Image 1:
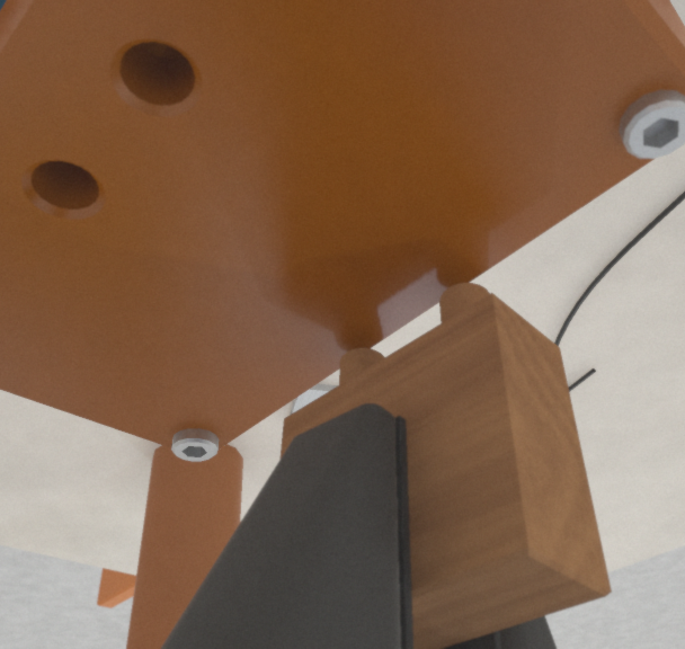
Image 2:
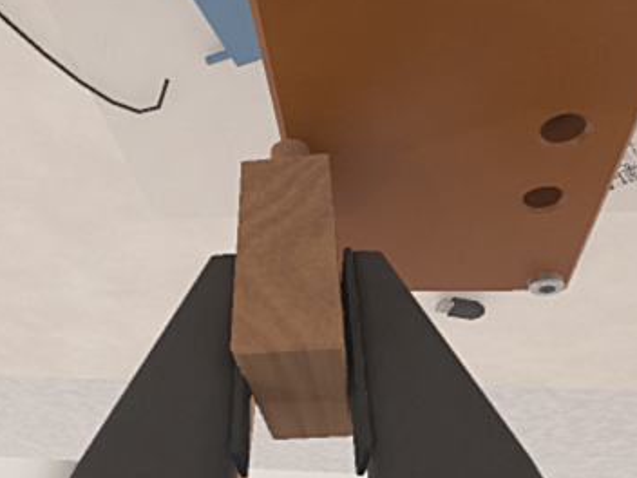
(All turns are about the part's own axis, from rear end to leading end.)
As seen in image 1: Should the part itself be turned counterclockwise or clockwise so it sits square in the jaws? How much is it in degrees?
Clockwise, 5.3°

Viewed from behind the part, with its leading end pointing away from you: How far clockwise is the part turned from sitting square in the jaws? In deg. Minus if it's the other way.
-5.3

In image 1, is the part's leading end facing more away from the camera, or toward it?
Away

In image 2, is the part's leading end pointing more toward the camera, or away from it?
Away
